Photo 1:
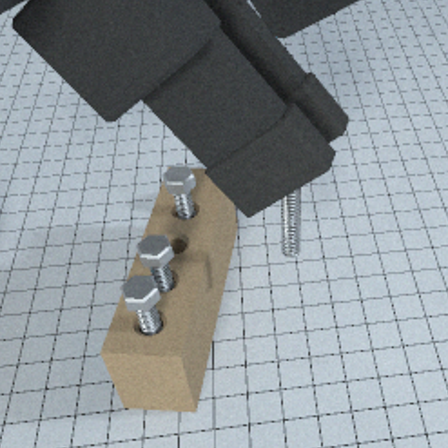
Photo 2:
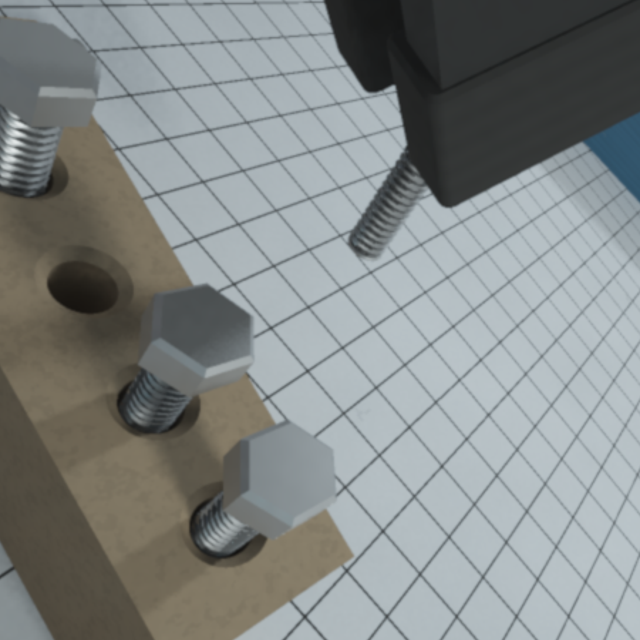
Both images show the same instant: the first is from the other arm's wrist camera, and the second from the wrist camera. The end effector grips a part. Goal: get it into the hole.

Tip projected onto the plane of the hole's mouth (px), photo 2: (355, 257)
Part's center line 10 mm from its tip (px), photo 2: (400, 192)
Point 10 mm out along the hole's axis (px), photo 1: (168, 218)
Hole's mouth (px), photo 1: (175, 243)
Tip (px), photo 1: (290, 252)
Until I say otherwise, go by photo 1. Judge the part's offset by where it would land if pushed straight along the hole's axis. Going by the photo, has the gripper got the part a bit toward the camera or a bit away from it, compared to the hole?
A bit toward the camera, 12.0 mm.
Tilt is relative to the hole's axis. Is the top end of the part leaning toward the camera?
No
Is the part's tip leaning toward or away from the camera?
It's leaning toward the camera.
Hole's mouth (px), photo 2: (86, 281)
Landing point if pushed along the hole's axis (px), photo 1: (291, 258)
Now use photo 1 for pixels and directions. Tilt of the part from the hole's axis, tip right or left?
Left
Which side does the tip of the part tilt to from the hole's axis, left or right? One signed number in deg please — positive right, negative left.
-4
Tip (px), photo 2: (363, 248)
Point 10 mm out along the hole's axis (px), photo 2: (113, 217)
